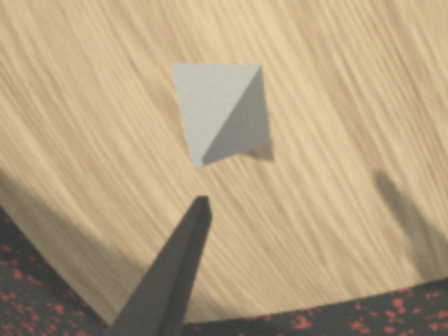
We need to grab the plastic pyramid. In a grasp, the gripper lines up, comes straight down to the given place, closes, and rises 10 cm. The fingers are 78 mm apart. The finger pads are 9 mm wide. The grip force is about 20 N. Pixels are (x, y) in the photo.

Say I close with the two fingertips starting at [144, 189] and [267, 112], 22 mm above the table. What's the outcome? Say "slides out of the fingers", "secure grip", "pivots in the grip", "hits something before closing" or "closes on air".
slides out of the fingers
